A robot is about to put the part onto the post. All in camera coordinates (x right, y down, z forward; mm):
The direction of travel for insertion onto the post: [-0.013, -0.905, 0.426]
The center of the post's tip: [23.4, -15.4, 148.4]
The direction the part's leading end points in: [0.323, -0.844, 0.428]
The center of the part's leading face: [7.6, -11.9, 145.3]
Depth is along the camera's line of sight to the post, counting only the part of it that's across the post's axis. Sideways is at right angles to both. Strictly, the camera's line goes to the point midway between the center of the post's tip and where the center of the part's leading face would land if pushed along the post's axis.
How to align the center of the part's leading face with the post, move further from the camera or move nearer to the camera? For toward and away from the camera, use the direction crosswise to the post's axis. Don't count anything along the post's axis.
Further

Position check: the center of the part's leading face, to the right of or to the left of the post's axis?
Left

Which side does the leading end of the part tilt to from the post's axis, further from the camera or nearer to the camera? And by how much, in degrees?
Further, 4°

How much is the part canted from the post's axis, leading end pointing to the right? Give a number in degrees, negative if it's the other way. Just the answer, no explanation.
19
